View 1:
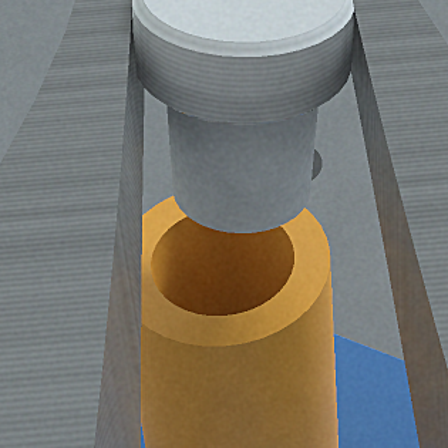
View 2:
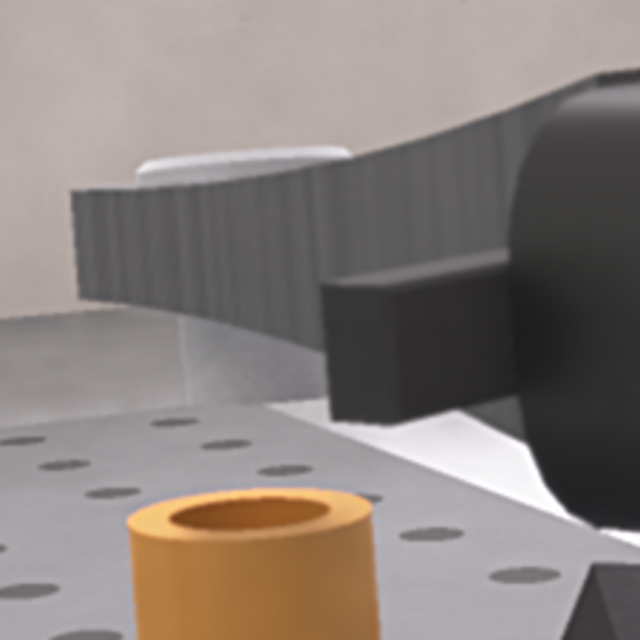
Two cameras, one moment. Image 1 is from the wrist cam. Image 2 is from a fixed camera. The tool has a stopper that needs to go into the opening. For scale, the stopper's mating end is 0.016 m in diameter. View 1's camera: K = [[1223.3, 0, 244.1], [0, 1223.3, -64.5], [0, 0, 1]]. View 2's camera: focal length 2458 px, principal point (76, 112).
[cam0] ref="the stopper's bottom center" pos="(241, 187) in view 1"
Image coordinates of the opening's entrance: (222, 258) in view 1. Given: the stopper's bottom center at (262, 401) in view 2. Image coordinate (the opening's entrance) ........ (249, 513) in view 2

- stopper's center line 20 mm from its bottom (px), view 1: (243, 30)
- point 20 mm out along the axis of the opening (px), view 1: (207, 124)
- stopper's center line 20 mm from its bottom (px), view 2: (247, 205)
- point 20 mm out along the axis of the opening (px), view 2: (234, 316)
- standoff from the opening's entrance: 1.1 cm
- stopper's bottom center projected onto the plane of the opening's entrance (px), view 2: (270, 508)
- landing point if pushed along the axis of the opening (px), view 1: (248, 257)

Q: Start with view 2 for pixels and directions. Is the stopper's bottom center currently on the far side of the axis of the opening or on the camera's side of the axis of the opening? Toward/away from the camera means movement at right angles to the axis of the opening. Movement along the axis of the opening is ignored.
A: far side

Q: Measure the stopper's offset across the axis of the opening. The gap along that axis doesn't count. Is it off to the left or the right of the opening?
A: right

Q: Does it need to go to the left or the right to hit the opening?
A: left

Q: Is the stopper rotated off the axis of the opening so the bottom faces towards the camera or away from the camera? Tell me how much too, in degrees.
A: towards, 7 deg
